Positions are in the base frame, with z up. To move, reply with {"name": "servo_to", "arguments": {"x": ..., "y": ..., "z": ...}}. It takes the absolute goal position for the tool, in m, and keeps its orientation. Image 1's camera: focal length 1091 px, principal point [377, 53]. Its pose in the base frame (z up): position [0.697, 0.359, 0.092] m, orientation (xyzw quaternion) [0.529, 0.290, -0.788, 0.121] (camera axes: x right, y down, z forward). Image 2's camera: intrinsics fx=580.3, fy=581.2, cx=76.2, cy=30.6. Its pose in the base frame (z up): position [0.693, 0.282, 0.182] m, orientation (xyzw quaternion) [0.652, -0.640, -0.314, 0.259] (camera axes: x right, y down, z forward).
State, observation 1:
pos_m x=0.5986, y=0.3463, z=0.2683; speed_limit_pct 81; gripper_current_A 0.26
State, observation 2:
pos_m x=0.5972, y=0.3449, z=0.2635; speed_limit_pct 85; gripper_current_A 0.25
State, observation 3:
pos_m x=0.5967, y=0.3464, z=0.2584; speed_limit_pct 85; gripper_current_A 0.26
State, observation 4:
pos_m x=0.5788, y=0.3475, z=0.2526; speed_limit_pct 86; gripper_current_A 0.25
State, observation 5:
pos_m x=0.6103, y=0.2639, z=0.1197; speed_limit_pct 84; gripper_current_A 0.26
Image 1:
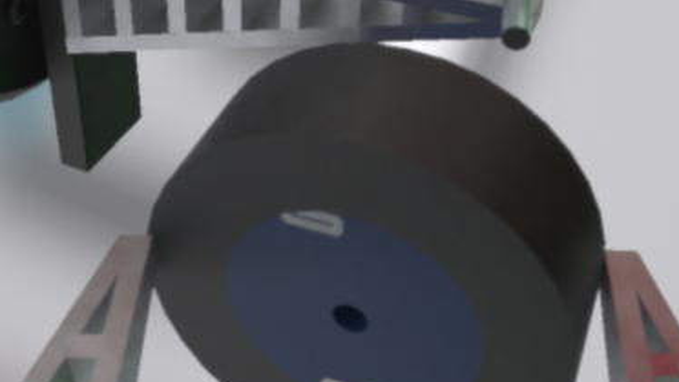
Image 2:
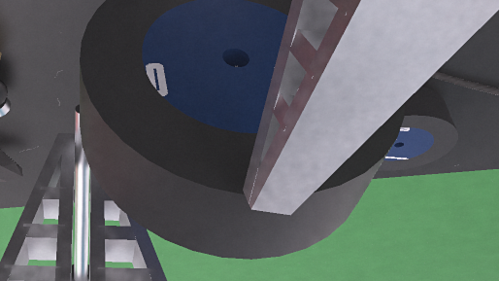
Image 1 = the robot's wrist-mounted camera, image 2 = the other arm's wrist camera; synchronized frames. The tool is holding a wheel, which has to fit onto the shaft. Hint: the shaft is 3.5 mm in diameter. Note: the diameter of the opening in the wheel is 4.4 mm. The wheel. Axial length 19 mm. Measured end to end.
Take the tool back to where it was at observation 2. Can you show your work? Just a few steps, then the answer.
Now at x=0.6103, y=0.2639, z=0.1197
Move by x=-0.0131, y=0.0810, z=0.1438
x: 0.6103 - 0.0131 = 0.5972
y: 0.2639 + 0.0810 = 0.3449
z: 0.1197 + 0.1438 = 0.2635
Final answer: {"name": "servo_to", "arguments": {"x": 0.5972, "y": 0.3449, "z": 0.2635}}

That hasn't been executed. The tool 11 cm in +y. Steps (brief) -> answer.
Now at x=0.6103, y=0.2639, z=0.1197
Move by x=0.0000, y=0.1100, z=0.0000
x: 0.6103 + 0.0000 = 0.6103
y: 0.2639 + 0.1100 = 0.3739
z: 0.1197 + 0.0000 = 0.1197
Final answer: {"name": "servo_to", "arguments": {"x": 0.6103, "y": 0.3739, "z": 0.1197}}

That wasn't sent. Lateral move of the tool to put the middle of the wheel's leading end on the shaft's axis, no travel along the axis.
{"name": "servo_to", "arguments": {"x": 0.6076, "y": 0.2897, "z": 0.1106}}
